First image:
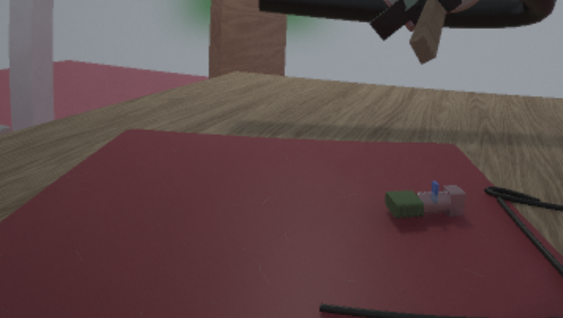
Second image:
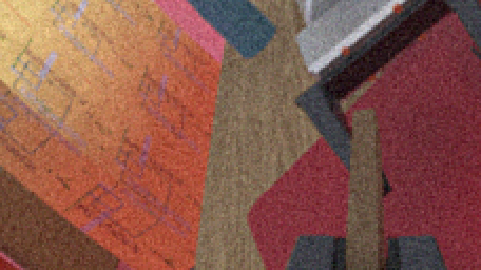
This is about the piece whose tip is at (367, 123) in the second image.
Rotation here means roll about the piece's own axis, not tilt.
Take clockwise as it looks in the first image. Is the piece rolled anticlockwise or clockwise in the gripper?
clockwise
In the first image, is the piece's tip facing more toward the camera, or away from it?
toward
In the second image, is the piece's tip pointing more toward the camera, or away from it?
away
